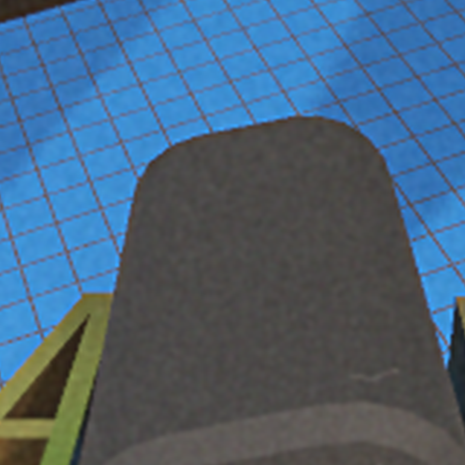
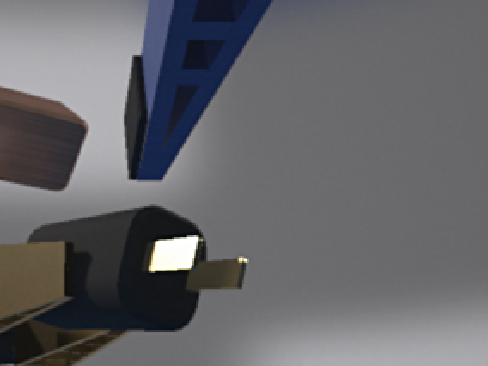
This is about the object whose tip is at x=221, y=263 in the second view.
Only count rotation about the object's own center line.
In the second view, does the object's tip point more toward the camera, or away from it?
Toward
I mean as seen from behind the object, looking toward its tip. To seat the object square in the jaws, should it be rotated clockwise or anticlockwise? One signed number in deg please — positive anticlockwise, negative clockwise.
-12
